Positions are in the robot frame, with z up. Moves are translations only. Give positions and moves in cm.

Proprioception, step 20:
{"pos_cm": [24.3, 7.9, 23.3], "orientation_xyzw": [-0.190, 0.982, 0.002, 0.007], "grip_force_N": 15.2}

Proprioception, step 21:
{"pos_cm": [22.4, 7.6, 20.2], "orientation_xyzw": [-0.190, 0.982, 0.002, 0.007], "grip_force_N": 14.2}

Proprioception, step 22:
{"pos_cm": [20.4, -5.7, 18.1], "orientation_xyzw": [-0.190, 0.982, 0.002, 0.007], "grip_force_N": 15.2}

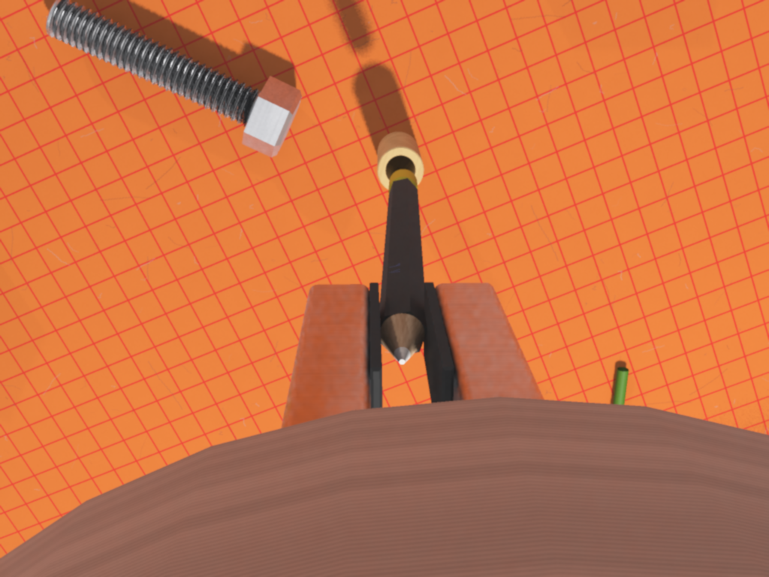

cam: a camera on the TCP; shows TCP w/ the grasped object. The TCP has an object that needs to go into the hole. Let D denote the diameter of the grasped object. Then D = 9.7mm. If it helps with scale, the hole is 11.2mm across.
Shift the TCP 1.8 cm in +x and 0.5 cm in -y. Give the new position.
[22.2, -6.2, 18.1]

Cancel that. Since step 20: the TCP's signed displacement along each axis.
[-3.9, -13.6, -5.2]

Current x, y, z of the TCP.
[20.4, -5.7, 18.1]
